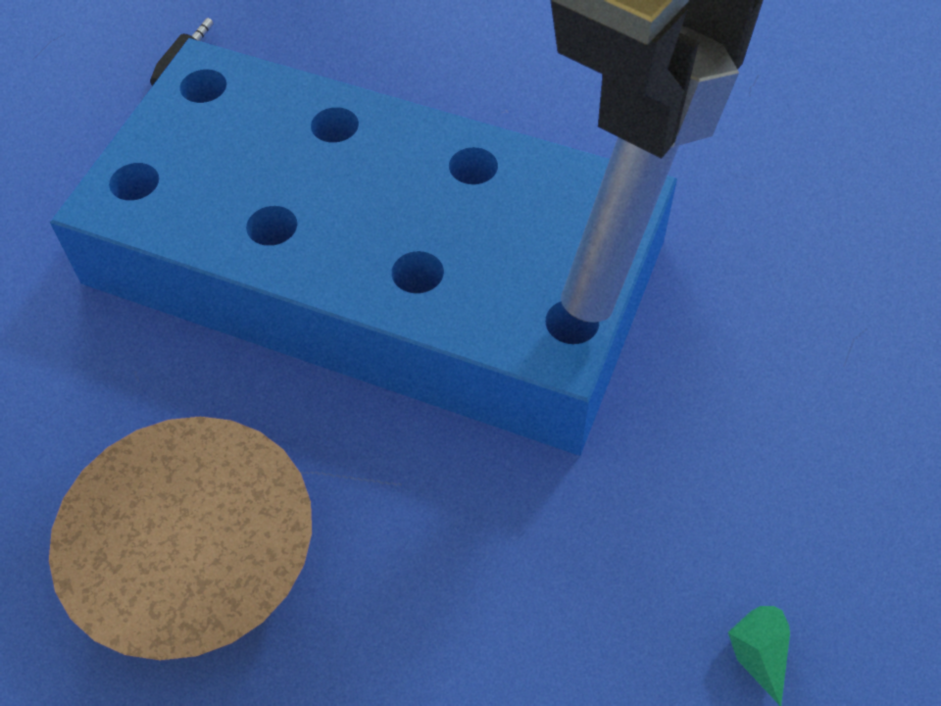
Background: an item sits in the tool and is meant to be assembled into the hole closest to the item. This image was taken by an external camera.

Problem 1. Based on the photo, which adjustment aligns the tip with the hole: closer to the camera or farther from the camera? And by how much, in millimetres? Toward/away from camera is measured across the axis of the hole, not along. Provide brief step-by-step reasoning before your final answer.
Tip at (585, 307), hole at (572, 321)
Gap along the axis ≈ 10.1 mm
Pushed straight in, it lands at (582, 327)
Its miss has a component of 4.6 px closer to the camera
Scale that way ≈ 2.91 px/mm
Offset = 4.6 / 2.91 = 1.6 mm
Answer: 1.6 mm farther
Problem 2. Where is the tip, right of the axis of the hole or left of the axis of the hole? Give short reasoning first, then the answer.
Tip at (585, 307), hole at (572, 321)
Gap along the axis ≈ 10.1 mm
Pushed straight in, it lands at (582, 327)
Its miss has a component of 10.9 px right
Scale that way ≈ 3.52 px/mm
Offset = 10.9 / 3.52 = 3.1 mm
Answer: Right
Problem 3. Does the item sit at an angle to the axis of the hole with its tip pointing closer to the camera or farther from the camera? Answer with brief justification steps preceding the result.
Tip at (585, 307)
50 mm back along its center line: (642, 156)
If it were straight, that would be at (600, 189)
The difference has a component of 44.8 px farther from the camera
At about 3.1 px/mm, that's 44.8 / 3.1 = 14.5 mm
Its top leans asin(14.5 / 50) = 17° that way, so its tip points closer to the camera
Answer: Closer
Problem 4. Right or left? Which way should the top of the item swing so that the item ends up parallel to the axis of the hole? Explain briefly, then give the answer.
Tip at (585, 307)
50 mm back along its center line: (642, 156)
If it were straight, that would be at (600, 189)
The difference has a component of 38.2 px right
At about 4.11 px/mm, that's 38.2 / 4.11 = 9.3 mm
Its top leans asin(9.3 / 50) = 11° that way, so its tip points left
Answer: Left
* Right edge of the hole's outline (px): (599, 324)
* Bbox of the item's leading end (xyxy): [564, 292, 606, 322]
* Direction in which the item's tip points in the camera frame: [-0.22, 0.72, 0.66]
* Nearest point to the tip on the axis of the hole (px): (574, 301)
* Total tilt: 20°
